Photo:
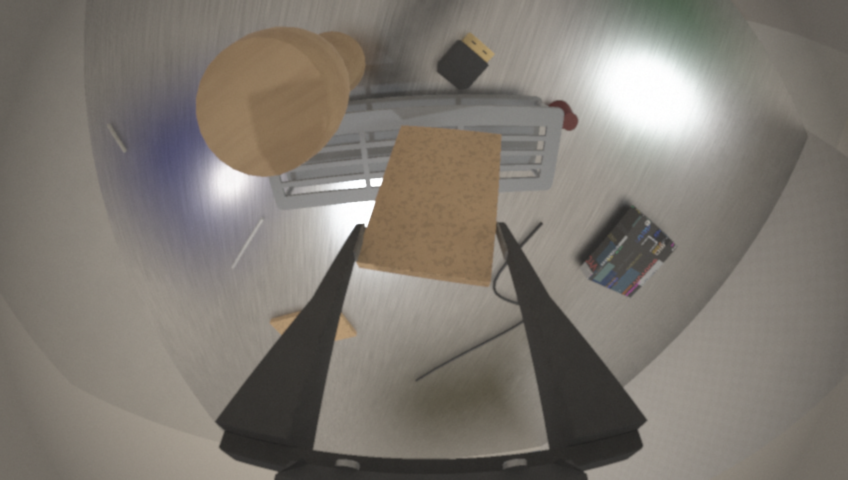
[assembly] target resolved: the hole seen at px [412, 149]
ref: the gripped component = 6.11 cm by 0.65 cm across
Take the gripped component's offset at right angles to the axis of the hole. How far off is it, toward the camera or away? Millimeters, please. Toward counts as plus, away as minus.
+9.4 mm

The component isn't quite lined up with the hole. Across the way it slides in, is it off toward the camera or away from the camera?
toward

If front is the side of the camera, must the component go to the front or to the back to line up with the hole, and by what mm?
To the back, 9.4 mm.

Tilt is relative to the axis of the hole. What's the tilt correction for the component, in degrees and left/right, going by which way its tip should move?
23° left

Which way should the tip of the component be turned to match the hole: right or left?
Left

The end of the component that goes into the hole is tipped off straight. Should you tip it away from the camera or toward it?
away

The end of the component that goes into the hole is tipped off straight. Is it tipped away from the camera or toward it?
toward

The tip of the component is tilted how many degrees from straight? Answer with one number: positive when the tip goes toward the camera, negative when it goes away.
+18°

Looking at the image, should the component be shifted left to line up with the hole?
Yes

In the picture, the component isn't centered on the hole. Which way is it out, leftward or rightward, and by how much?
Rightward, 26.7 mm

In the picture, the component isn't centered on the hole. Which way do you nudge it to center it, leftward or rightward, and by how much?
Leftward, 26.7 mm
